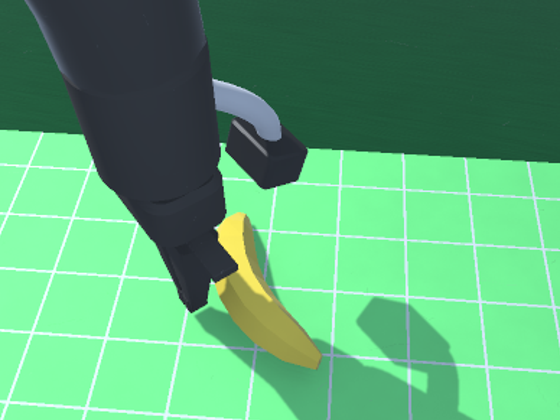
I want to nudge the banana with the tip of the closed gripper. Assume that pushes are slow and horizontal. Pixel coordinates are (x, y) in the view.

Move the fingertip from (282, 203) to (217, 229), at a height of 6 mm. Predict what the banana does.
It slides, and turns counterclockwise by about 20° (seen from above).
